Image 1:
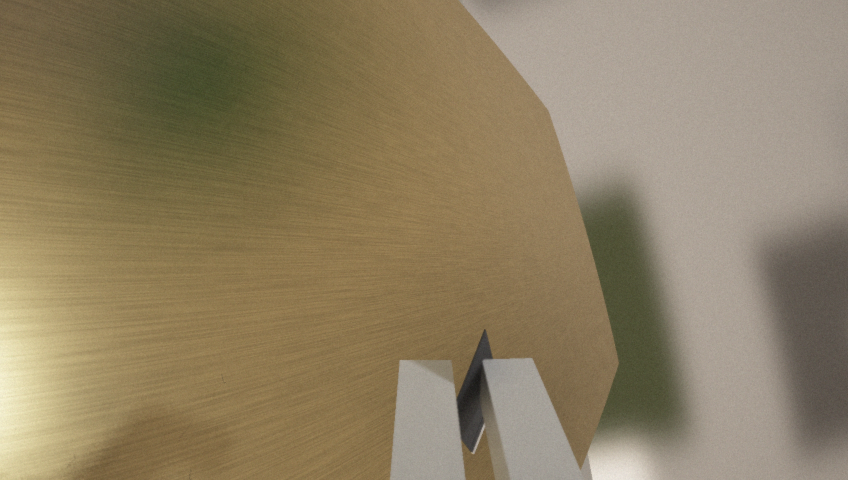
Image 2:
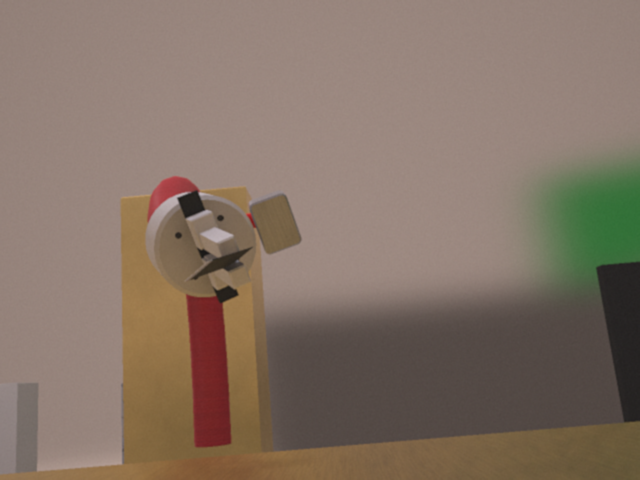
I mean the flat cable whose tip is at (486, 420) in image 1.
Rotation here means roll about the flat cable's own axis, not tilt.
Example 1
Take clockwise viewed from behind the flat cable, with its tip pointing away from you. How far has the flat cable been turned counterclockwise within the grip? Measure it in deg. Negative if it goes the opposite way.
-23
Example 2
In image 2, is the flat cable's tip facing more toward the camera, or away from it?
toward
